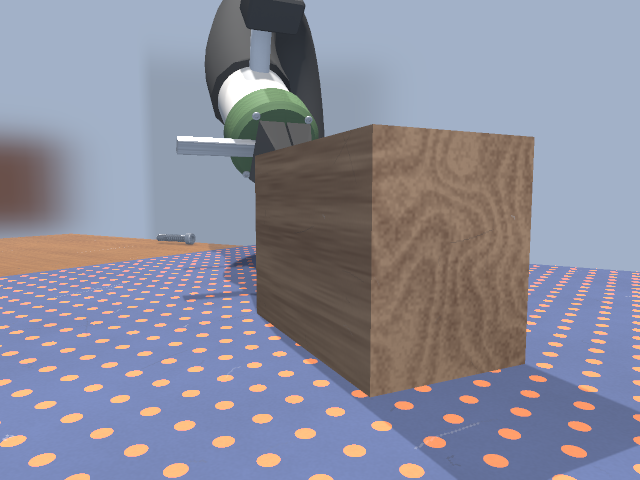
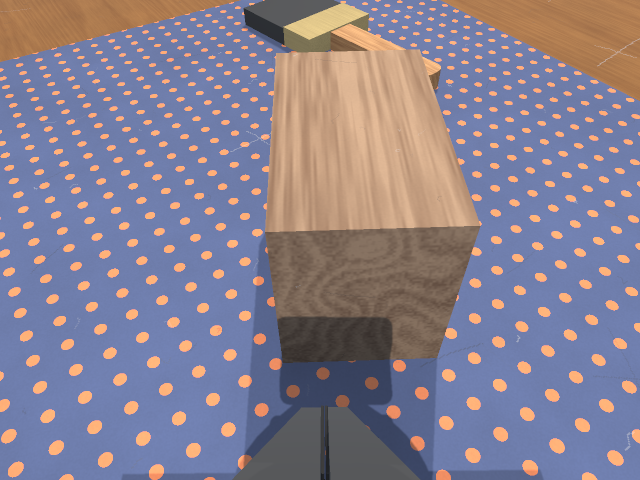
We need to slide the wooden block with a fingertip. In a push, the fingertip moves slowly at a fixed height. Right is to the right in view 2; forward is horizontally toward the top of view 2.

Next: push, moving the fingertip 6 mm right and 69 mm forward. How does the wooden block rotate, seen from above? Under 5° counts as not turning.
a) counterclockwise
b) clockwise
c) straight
c

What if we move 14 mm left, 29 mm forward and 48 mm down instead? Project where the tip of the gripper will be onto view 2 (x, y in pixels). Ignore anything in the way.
(284, 400)

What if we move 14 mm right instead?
(387, 433)
